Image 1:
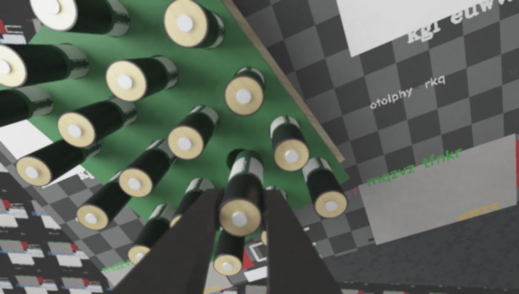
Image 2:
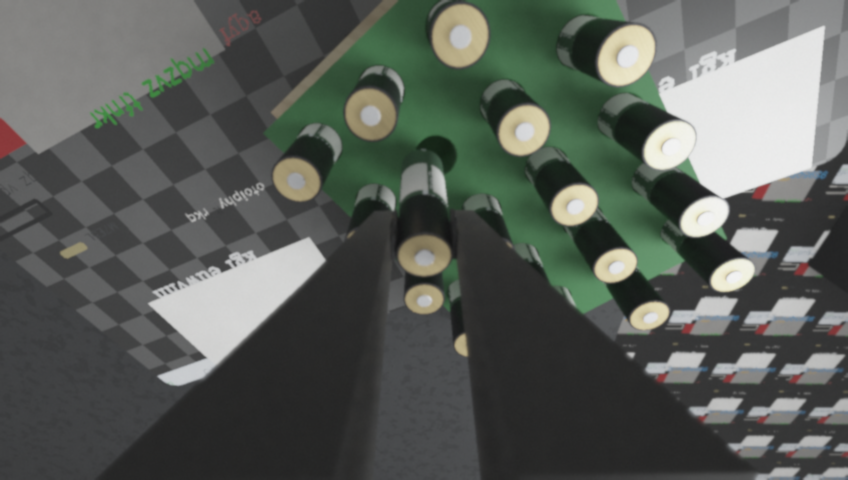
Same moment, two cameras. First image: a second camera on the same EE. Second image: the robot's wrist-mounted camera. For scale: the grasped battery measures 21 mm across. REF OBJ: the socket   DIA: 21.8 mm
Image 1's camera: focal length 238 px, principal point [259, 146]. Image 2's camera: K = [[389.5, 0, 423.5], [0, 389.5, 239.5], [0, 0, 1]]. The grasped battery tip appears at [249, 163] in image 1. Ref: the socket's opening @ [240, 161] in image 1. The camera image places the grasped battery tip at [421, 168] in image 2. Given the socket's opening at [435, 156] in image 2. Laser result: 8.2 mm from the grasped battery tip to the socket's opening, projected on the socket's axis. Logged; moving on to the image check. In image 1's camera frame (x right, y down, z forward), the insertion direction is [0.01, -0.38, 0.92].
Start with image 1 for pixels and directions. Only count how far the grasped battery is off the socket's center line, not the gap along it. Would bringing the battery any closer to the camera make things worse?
Yes

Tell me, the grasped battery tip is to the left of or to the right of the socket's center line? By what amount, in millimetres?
Right, 6.5 mm

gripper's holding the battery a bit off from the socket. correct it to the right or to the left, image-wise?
to the left

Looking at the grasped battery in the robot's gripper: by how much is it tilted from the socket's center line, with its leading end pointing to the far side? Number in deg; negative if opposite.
5

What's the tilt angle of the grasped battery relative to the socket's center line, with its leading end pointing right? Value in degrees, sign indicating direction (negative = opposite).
1

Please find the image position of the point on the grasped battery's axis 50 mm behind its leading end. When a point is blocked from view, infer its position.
[243, 196]

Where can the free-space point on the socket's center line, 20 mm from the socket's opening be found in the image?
[238, 174]

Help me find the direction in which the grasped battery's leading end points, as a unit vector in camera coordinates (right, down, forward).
[0.02, -0.30, 0.95]

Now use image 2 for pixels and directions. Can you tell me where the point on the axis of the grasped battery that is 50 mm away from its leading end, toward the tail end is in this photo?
[423, 224]

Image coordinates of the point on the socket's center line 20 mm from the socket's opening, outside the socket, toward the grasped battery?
[436, 171]

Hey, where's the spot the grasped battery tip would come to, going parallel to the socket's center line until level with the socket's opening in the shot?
[421, 162]

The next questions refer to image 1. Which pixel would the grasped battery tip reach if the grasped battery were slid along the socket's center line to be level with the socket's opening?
[249, 158]
